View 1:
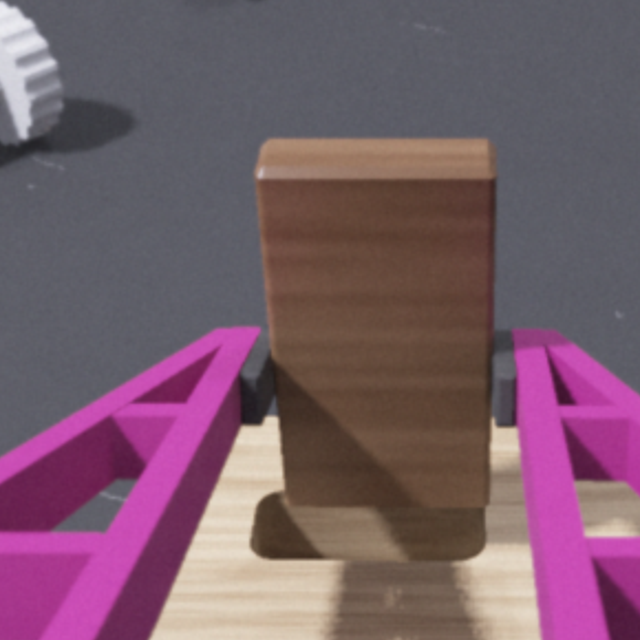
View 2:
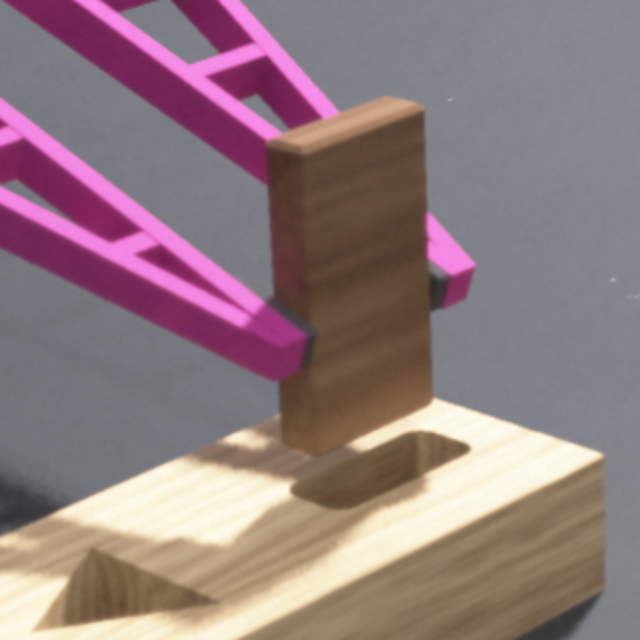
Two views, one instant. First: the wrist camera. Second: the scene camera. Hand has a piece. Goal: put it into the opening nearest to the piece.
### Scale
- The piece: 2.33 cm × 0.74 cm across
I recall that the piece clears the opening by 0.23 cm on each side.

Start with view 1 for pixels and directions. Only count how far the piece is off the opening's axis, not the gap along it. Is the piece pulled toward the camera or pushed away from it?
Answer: pulled
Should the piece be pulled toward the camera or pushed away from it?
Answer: pushed
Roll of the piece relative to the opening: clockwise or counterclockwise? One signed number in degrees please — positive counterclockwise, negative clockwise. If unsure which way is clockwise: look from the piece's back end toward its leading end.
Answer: 0
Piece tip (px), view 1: (388, 490)
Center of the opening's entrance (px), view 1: (369, 524)
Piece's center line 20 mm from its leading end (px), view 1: (384, 351)
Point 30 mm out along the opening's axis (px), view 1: (359, 318)
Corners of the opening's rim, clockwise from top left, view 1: (258, 489), (485, 491), (486, 561), (245, 560)
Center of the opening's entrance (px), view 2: (381, 468)
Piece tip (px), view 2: (358, 426)
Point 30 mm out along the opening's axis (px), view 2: (373, 265)
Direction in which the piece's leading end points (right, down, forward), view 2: [0.08, 0.91, 0.41]
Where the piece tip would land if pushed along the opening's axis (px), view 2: (360, 472)
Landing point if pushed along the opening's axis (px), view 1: (390, 533)
